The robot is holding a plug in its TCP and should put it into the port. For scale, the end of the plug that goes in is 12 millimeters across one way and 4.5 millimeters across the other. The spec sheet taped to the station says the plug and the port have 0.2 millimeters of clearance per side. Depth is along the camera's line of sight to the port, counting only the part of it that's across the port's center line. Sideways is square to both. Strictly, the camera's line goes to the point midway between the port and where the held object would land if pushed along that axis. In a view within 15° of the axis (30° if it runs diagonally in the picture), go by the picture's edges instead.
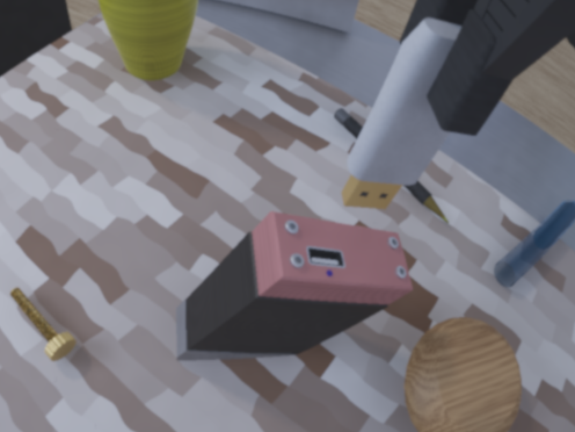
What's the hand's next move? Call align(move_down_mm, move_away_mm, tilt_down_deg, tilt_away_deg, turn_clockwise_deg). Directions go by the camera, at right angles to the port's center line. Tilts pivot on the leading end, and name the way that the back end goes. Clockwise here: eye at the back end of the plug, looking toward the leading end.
align(5.1, 2.2, 10, 11, -4)

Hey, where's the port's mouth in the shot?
[326, 257]

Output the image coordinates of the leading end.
[363, 201]

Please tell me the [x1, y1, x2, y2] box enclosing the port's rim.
[307, 247, 343, 266]

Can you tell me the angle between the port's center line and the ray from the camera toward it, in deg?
45 deg

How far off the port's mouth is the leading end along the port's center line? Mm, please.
25.0 mm

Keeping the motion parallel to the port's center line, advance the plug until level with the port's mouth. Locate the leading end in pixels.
[311, 247]

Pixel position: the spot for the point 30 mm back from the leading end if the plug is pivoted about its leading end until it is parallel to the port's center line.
[442, 124]

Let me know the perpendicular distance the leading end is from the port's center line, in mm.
5.5 mm
